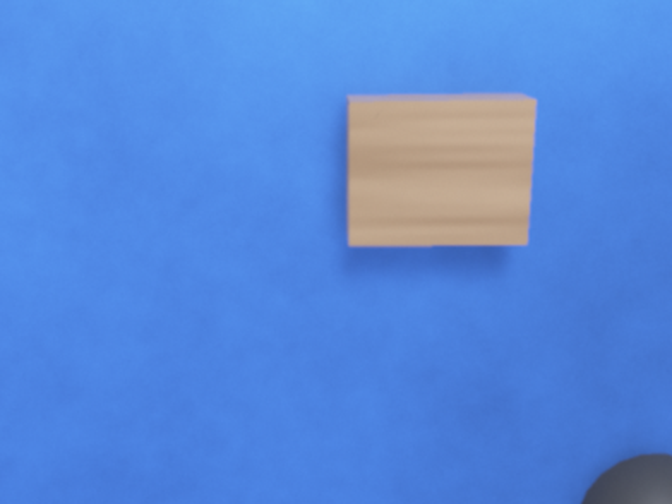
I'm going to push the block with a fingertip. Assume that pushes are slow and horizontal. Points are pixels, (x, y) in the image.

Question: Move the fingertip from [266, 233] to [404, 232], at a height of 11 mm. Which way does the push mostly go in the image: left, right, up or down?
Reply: right

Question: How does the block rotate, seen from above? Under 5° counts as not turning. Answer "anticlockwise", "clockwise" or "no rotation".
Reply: anticlockwise
